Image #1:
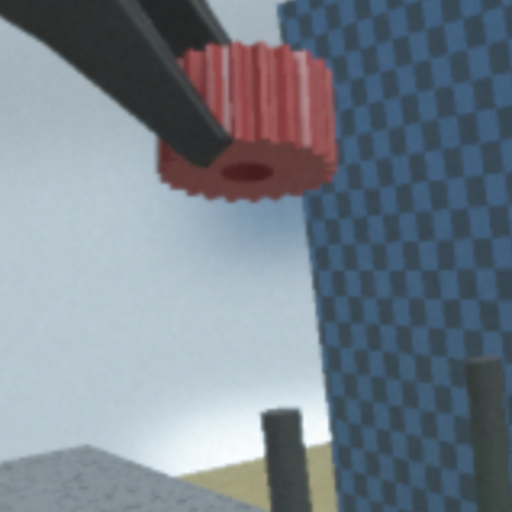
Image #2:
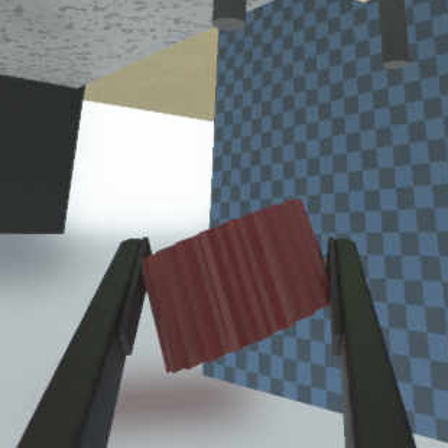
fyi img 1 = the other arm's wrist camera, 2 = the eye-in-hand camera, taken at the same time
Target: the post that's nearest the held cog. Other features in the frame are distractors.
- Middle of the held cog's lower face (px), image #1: (247, 172)
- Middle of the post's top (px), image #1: (280, 411)
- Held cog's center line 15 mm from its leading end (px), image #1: (245, 106)
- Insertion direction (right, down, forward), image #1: [0.13, 0.99, 0.09]
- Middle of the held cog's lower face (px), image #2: (223, 230)
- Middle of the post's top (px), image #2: (229, 24)
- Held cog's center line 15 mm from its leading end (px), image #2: (245, 301)
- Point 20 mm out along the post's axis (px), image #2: (226, 99)
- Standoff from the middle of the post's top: 49.9 mm
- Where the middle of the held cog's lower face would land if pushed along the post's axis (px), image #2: (231, 22)
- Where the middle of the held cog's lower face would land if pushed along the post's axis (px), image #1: (276, 410)

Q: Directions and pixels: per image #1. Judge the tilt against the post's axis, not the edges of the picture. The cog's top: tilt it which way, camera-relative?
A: Toward the camera.

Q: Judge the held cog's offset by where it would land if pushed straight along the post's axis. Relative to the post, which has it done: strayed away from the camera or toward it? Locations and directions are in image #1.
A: away

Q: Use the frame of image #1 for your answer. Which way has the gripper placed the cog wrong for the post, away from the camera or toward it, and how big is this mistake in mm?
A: Away from the camera, 1.0 mm.

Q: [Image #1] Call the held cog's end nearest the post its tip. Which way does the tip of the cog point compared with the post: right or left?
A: Left

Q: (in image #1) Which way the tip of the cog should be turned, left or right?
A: It should be turned to the right.

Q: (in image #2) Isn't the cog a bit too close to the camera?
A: Yes

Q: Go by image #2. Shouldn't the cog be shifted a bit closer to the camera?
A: No

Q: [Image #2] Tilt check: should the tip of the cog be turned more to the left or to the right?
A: right
